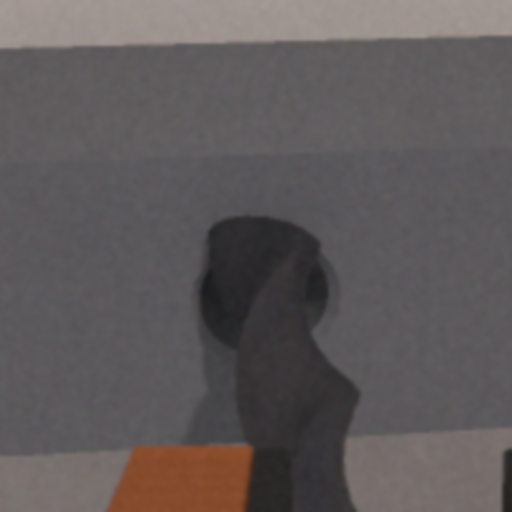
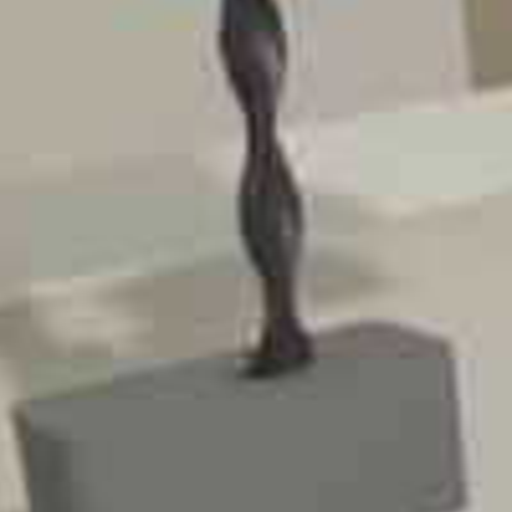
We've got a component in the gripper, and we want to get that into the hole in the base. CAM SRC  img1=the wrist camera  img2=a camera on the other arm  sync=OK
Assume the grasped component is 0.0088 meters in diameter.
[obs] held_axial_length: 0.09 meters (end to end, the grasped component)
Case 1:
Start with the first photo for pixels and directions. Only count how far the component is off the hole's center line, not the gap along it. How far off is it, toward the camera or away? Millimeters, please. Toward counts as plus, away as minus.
+6.1 mm
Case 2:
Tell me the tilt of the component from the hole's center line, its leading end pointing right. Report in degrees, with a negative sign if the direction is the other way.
3
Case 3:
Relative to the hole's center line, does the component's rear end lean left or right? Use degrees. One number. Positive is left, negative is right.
3
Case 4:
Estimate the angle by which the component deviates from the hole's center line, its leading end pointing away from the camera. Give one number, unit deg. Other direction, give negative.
-1
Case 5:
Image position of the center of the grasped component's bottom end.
(262, 239)
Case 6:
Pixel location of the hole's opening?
(265, 301)
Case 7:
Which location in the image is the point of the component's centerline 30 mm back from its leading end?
(308, 443)
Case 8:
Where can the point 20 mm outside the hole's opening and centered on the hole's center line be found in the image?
(307, 424)
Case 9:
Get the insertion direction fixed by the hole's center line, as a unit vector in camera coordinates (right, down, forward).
[-0.20, -0.55, 0.81]
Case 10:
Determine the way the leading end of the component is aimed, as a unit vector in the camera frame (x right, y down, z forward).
[-0.15, -0.58, 0.80]
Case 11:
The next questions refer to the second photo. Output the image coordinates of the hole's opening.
(264, 368)
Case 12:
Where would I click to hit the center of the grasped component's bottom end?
(285, 366)
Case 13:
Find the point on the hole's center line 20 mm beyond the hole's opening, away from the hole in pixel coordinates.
(244, 224)
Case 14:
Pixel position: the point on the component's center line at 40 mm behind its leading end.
(254, 62)
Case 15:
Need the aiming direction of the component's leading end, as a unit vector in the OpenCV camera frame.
[0.09, 0.94, 0.34]
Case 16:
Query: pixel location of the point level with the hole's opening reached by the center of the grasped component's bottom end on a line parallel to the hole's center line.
(286, 375)
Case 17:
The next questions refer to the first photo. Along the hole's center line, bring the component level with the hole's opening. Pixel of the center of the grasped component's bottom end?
(260, 232)
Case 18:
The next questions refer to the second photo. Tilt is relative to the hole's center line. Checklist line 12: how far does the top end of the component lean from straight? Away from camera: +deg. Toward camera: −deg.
3°
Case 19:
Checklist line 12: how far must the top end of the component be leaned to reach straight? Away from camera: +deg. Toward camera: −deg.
-3°
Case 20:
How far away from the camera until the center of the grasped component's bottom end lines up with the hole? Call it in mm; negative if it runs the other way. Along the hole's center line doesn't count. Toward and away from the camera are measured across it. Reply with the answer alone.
5.5
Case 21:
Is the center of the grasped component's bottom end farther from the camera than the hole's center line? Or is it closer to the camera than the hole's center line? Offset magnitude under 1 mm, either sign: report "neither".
closer
